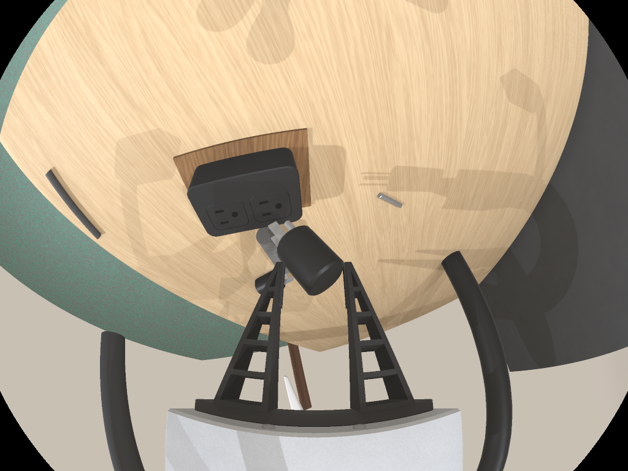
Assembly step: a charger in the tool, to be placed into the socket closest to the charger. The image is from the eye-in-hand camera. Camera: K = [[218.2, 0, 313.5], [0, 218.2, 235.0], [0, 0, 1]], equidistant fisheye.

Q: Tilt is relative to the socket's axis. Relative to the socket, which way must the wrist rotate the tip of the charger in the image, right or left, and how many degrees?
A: Right, 25 degrees
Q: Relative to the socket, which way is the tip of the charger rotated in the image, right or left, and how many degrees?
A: Left, 25 degrees
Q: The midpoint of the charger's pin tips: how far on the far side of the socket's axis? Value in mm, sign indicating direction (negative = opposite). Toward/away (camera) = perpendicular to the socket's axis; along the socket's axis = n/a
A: -3.6
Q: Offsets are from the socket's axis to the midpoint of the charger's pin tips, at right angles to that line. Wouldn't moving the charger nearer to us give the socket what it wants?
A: No
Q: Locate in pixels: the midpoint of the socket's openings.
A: (271,207)
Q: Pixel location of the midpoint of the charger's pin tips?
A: (279,226)
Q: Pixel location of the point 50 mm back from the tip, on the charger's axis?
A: (325,278)
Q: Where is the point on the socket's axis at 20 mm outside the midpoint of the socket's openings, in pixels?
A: (273,226)
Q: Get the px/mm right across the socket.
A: 1.3
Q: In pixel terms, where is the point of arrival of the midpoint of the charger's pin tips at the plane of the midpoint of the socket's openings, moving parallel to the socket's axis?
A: (276,203)
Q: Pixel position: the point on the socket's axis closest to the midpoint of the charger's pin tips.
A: (274,230)
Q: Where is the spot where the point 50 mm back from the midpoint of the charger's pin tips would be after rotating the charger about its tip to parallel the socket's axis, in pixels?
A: (290,292)
